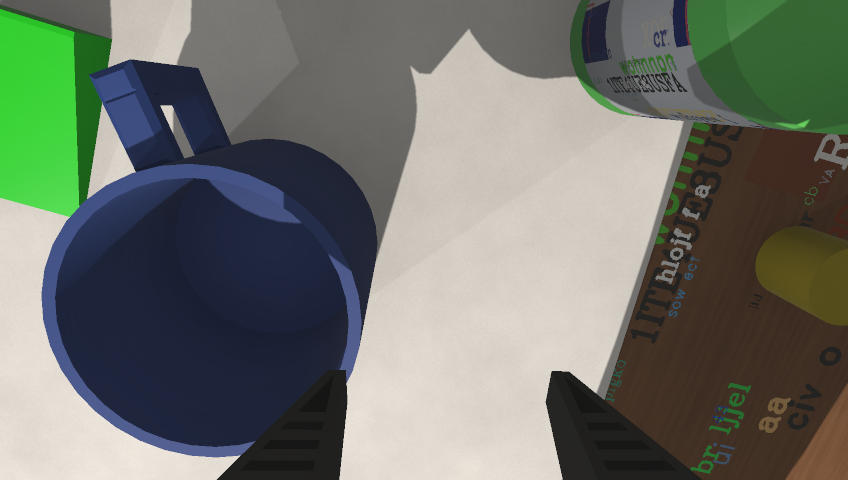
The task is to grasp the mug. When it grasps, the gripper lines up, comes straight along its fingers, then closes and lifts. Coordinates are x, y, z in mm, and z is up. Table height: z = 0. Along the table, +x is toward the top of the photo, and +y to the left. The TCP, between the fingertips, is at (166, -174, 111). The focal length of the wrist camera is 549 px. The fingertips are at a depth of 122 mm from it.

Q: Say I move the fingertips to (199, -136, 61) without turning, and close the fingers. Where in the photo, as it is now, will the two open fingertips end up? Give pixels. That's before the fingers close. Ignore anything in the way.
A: (230, 199) and (384, 201)

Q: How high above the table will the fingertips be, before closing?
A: 61 mm

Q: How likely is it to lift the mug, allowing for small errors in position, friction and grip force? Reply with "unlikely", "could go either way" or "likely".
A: likely

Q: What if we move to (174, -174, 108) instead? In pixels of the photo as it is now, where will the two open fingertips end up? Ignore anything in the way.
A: (347, 347) and (546, 349)

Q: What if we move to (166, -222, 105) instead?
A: (558, 368) and (745, 369)

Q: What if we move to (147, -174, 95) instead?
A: (356, 423) and (528, 423)
